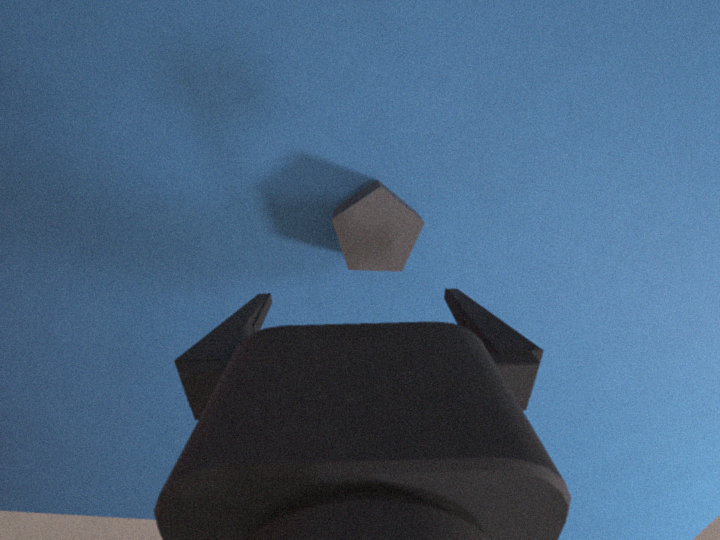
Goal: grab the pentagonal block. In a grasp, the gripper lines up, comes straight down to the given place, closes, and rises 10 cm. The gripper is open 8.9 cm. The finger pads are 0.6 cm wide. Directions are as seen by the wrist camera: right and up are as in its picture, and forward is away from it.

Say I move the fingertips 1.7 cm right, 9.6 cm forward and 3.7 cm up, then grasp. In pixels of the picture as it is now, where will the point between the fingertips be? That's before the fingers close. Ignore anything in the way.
[379, 241]

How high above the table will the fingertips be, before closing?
2.9 cm

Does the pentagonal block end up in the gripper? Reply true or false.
true

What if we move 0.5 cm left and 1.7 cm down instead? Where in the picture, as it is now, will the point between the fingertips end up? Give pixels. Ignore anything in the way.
[347, 327]

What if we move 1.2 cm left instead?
[335, 295]
